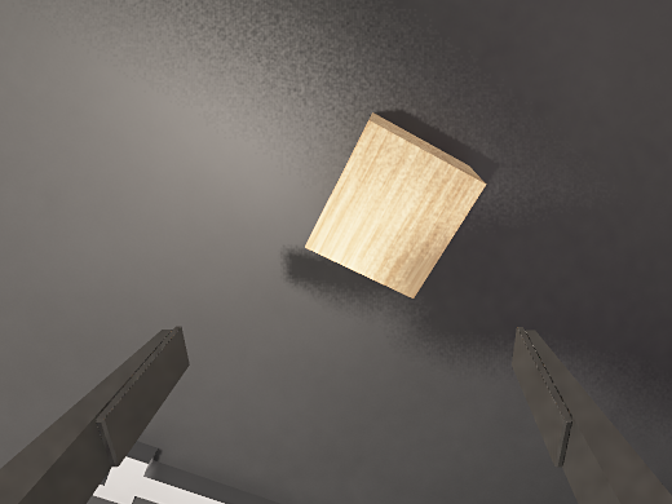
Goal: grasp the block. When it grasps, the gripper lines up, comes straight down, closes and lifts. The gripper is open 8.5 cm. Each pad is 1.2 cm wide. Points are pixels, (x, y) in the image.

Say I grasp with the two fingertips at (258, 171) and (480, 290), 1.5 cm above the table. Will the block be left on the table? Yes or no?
No
